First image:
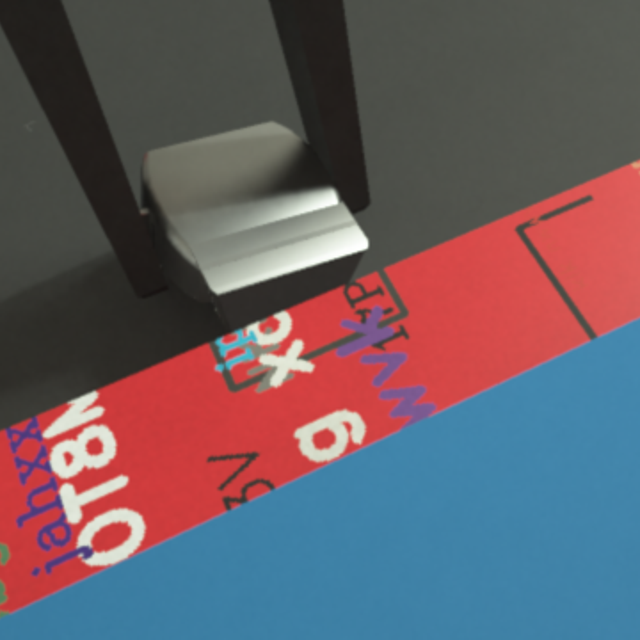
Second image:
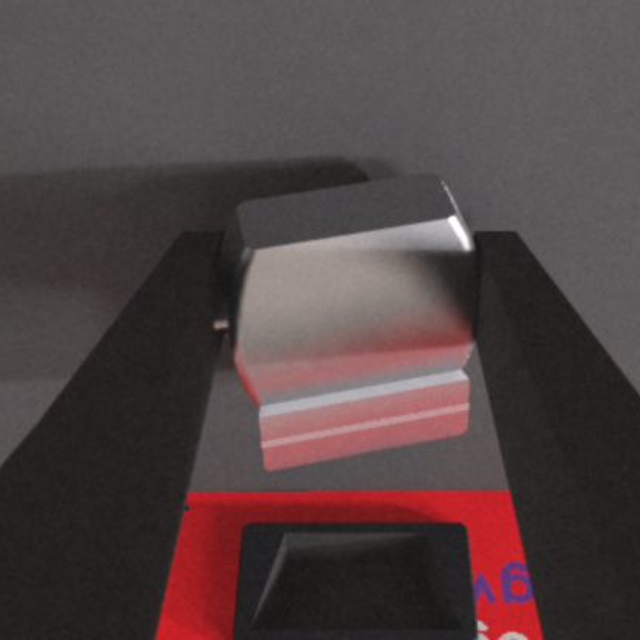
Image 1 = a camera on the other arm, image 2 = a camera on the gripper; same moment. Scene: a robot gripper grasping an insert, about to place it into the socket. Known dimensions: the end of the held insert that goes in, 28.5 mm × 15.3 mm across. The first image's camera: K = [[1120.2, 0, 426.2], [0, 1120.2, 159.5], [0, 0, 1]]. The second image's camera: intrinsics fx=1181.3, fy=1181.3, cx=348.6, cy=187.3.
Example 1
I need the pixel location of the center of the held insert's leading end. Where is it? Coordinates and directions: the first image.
[290, 297]
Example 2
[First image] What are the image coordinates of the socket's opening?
[360, 424]
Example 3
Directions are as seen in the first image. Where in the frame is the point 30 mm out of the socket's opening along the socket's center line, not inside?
[286, 277]
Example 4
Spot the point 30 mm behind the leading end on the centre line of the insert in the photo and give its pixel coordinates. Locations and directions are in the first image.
[224, 178]
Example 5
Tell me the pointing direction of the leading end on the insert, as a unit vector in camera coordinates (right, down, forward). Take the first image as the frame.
[0.48, 0.67, -0.57]
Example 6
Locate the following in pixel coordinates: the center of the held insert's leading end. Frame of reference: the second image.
[355, 414]
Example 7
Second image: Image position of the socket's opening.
[355, 579]
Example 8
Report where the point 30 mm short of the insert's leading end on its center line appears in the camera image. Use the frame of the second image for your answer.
[347, 250]
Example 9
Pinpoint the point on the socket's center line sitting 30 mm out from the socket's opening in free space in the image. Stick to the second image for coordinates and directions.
[355, 444]
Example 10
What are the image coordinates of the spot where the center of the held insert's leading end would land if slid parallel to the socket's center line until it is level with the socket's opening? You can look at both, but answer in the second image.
[355, 548]
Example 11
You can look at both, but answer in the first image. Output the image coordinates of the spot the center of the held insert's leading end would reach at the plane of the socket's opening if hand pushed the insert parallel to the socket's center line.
[363, 441]
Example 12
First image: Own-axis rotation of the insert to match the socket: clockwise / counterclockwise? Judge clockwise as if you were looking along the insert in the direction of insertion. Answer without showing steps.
clockwise
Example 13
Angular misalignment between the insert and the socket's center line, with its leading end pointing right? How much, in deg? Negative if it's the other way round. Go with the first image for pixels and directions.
2.1
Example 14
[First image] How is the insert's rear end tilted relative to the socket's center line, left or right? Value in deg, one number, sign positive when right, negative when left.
-2.1
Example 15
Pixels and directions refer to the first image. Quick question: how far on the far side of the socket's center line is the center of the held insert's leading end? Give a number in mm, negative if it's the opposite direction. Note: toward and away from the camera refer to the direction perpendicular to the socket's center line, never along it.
5.7
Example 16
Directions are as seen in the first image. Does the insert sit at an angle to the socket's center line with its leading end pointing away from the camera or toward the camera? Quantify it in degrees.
away, 0.5°
